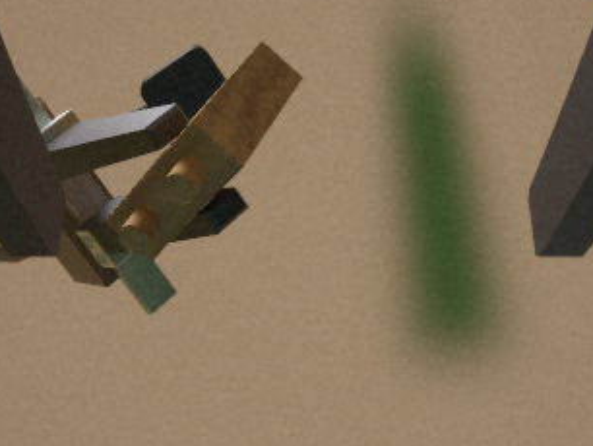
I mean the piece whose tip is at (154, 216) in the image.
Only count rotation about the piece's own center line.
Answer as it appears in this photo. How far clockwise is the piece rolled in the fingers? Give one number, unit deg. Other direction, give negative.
-16
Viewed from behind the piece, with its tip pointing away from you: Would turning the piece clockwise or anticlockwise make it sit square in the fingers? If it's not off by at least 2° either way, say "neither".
Anticlockwise
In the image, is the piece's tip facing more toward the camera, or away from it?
Toward
